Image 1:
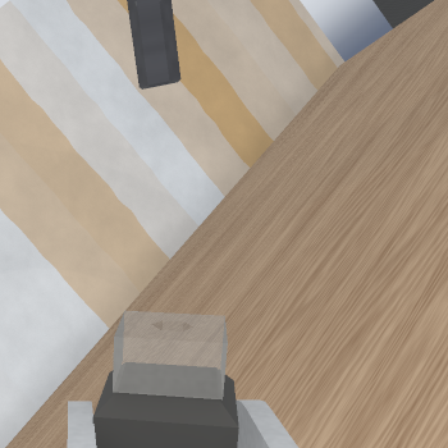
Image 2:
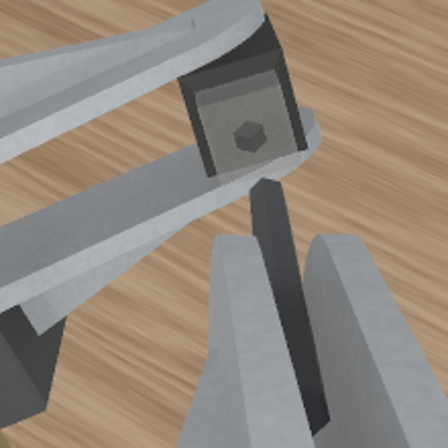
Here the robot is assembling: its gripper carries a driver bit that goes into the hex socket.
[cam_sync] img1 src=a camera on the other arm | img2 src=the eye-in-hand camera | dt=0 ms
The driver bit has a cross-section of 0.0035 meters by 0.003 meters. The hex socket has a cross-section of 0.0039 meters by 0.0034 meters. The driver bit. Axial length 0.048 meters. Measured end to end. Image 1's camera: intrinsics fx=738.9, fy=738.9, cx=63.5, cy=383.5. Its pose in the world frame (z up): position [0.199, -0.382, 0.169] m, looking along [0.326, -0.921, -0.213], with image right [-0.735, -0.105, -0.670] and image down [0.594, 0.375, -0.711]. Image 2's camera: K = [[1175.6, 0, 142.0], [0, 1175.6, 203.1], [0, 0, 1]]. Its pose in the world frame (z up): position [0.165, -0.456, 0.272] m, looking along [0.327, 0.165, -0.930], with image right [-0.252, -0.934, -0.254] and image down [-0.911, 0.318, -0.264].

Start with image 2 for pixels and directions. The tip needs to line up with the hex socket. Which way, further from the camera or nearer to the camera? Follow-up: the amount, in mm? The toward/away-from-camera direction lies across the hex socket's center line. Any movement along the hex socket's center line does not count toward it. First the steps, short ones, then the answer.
Image 2: tip at (267, 194), hex socket at (250, 136)
Image 1: tip at (160, 85), hex socket at (172, 325)
Let g be the gap along the axis, d the offset away from image 2's camera, and s the offset to the right in image 2
s ≈ 0.1 mm
In image 2 it looks 5.6 mm out along the axis: 0.37 g + 0.93 d = 5.6
In image 1 it looks 19.8 mm out along the axis: 0.96 g - 0.01 d + 0.27 s = 19.8
Solving: g = 20.6 mm, d = -2.2 mm
So: 2.2 mm further

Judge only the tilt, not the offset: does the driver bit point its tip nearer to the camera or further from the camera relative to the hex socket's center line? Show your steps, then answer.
If it were straight, the driver bit would be seen about 25° from end-on
It's seen about 14° from end-on
Its tail end leans 25 - 14 = 11° nearer to the camera, so its tip points further from the camera
So: further

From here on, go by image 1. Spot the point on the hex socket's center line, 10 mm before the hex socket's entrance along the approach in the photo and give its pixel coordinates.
(178, 215)

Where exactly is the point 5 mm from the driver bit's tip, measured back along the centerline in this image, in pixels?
(151, 20)

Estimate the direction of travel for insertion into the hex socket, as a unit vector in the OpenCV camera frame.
[-0.01, 0.94, 0.35]

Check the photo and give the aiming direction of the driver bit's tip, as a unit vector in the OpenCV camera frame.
[0.18, 0.92, 0.34]

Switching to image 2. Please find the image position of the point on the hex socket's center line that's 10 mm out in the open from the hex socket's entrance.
(259, 171)

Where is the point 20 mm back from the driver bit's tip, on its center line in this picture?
(276, 257)

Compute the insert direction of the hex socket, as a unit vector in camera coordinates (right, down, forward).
[-0.02, -0.41, 0.91]

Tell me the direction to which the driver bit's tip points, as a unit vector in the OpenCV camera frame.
[0.07, -0.25, 0.97]

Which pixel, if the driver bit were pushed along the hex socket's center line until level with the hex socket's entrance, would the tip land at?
(245, 118)

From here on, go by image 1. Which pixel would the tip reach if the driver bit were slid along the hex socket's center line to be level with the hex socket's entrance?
(148, 324)
